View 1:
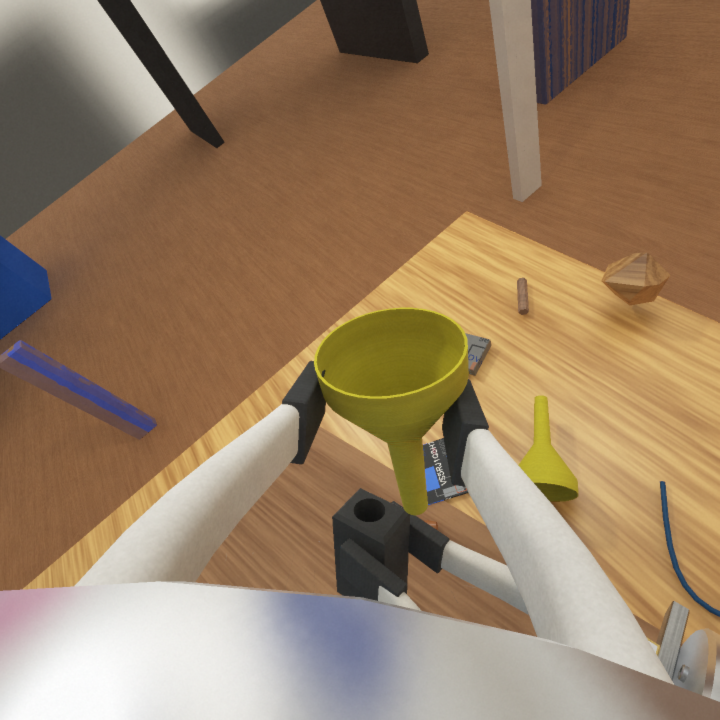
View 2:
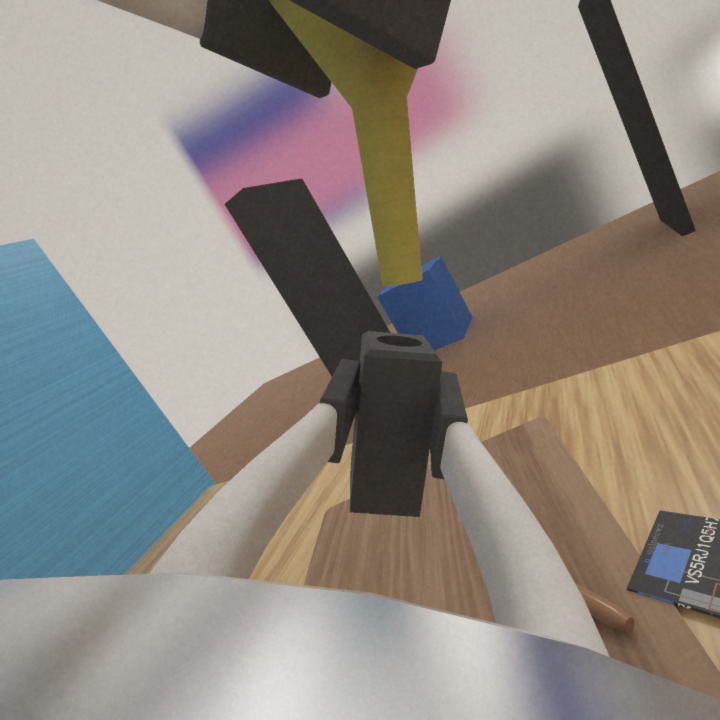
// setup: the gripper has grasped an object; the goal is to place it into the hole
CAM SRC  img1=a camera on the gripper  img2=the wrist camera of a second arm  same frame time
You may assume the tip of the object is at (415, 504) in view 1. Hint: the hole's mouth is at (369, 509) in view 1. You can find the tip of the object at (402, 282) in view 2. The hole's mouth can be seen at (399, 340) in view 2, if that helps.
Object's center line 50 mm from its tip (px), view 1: (399, 412)
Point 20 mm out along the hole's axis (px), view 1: (368, 475)
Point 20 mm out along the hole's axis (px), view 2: (406, 276)
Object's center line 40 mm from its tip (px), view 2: (378, 100)
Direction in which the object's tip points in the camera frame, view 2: [0.16, 0.95, 0.25]
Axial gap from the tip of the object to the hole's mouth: 20.2 mm
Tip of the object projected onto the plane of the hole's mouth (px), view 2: (393, 361)
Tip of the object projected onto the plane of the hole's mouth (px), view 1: (413, 541)

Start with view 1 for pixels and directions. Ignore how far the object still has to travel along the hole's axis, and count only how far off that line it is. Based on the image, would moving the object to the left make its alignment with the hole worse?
No

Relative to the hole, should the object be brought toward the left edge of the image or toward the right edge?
It should be brought toward the left edge.

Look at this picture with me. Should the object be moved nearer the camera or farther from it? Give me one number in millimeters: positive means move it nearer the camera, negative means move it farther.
-16.2 mm

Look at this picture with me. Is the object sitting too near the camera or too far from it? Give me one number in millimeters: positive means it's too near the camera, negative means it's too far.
+16.2 mm

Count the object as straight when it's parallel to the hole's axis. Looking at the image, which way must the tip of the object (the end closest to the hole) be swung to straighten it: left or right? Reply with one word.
left

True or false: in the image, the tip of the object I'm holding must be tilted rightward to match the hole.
False

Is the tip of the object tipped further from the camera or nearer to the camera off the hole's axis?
Further

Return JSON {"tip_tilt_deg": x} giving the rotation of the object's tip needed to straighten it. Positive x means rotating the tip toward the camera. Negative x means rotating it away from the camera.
{"tip_tilt_deg": 11}

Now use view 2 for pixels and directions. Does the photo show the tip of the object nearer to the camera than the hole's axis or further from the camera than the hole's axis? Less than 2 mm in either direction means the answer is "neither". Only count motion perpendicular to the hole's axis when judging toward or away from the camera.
Nearer

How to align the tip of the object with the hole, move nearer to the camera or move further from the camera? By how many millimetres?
Further, 25.1 mm
